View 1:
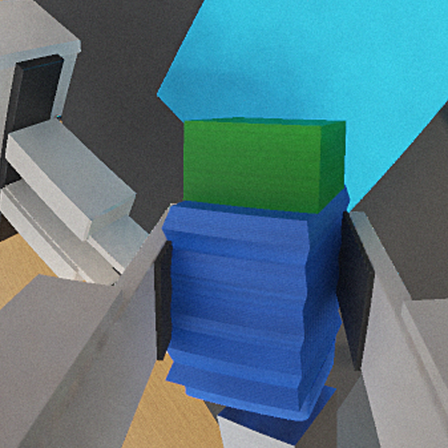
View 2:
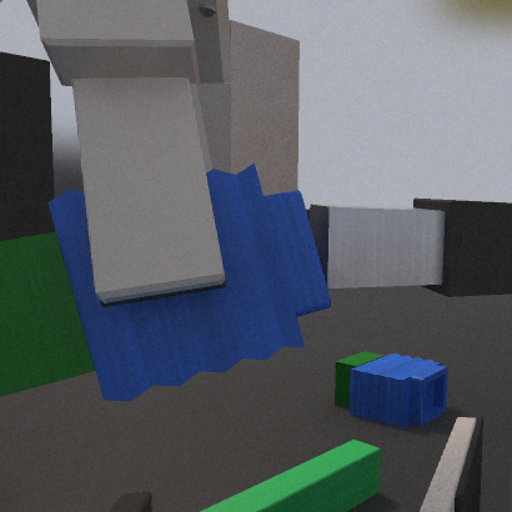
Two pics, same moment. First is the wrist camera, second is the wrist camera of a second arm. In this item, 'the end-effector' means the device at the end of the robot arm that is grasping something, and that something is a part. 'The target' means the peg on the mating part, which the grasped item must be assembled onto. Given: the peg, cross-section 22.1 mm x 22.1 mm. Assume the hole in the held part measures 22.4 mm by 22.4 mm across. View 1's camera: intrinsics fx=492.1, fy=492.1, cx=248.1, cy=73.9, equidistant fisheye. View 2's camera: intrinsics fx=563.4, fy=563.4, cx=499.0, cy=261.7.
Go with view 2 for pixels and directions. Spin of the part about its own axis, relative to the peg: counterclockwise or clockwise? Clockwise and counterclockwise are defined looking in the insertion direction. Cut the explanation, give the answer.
counterclockwise
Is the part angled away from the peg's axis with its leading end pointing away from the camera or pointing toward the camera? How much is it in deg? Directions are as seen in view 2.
toward, 1°
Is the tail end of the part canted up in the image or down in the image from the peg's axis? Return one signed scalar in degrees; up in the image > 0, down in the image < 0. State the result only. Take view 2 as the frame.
-13
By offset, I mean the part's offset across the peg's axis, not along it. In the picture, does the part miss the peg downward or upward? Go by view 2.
It misses downward in the picture.
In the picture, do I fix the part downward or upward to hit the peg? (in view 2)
Fix it upward in the picture.
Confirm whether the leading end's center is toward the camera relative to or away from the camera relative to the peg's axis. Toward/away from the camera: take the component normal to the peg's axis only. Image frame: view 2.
toward
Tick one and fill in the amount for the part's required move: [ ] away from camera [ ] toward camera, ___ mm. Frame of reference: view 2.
Away from camera, 5 mm
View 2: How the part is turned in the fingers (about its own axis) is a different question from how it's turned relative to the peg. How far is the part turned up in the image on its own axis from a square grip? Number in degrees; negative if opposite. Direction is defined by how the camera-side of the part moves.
-18
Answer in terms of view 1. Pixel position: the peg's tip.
(278, 403)
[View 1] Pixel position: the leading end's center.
(263, 379)
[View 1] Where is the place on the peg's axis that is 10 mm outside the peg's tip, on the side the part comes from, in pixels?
(275, 376)
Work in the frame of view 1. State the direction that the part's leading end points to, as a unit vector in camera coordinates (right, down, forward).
[-0.02, 1.00, -0.05]
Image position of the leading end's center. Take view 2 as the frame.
(305, 255)
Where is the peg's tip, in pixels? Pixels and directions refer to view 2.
(318, 244)
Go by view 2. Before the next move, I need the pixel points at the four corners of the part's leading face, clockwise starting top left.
(300, 187), (332, 307), (310, 311), (283, 211)
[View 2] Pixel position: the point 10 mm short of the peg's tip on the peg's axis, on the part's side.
(281, 244)
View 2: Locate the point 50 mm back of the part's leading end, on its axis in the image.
(87, 304)
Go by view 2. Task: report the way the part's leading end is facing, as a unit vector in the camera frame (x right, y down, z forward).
[0.84, -0.23, 0.49]
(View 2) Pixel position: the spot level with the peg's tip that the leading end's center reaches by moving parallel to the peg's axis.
(322, 254)
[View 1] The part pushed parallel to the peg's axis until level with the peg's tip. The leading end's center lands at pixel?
(265, 391)
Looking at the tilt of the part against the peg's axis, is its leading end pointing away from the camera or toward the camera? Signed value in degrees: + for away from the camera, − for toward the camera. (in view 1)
-11
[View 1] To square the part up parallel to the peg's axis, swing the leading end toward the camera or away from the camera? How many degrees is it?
away, 11°
